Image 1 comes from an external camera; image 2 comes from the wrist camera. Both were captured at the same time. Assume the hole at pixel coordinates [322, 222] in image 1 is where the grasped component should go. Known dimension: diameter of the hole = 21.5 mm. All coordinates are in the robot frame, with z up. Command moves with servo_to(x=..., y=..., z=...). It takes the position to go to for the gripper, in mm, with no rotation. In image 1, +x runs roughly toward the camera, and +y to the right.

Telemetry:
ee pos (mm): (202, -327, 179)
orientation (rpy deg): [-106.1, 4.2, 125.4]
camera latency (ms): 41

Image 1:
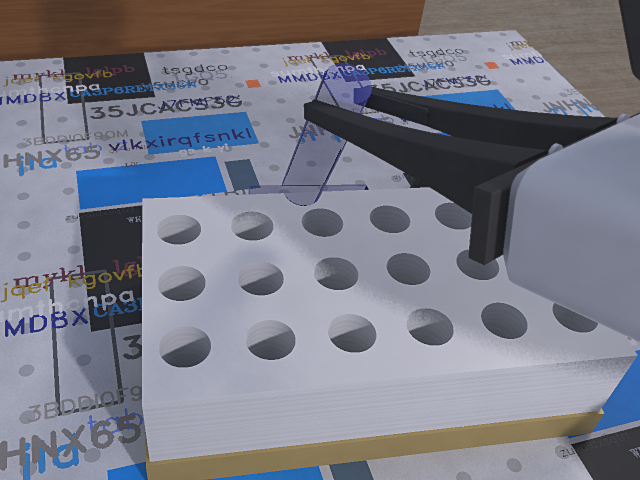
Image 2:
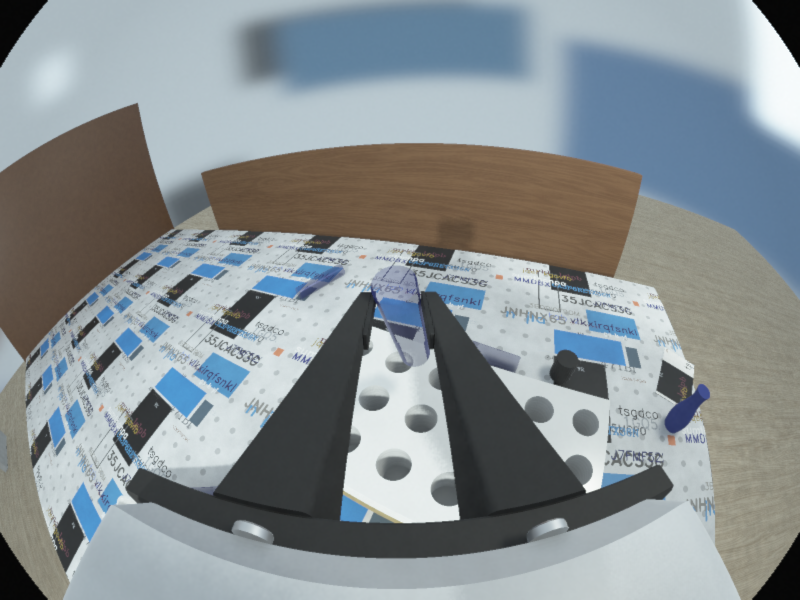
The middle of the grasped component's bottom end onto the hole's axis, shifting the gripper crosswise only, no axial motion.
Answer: servo_to(x=189, y=-313, z=179)
